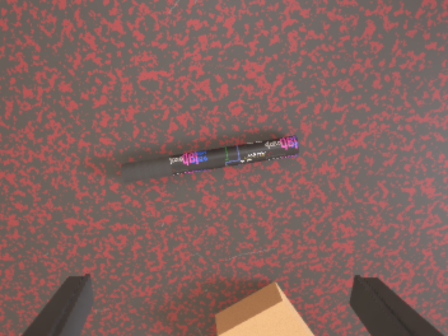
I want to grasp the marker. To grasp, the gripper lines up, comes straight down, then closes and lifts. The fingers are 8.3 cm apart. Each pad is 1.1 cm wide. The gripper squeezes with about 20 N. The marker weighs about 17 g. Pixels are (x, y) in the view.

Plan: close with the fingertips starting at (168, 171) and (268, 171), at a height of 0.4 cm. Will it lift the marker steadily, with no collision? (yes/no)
no
